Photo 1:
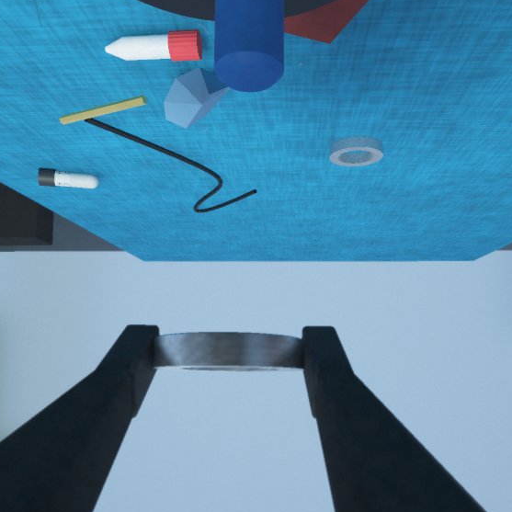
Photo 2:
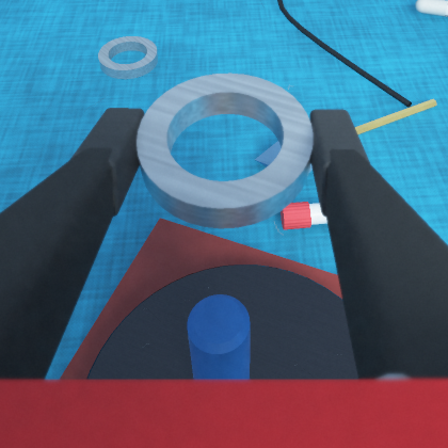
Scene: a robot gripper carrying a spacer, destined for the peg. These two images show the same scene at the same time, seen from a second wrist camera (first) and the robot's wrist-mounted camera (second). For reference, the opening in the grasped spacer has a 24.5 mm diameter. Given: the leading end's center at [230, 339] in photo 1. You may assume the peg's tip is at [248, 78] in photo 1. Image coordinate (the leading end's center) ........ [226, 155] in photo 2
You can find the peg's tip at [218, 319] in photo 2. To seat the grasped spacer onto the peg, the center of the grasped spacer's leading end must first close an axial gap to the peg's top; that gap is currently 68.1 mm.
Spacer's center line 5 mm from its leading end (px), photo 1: [229, 360]
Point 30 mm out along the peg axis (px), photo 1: [247, 190]
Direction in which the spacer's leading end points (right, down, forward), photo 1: [0.01, -0.98, 0.18]
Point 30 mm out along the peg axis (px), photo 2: [214, 258]
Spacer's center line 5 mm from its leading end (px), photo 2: [225, 140]
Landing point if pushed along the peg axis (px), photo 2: [231, 319]
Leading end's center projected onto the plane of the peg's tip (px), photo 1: [233, 78]
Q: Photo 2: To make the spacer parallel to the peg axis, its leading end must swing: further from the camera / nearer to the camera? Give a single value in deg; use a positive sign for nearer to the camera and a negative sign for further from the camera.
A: 5
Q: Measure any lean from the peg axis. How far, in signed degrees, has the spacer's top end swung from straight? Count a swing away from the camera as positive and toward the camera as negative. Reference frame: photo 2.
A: -5°
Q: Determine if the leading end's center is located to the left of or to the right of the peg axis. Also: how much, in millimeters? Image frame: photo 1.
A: 4 mm left
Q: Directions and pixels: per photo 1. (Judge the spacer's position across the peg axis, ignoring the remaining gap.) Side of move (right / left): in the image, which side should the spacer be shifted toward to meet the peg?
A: Right
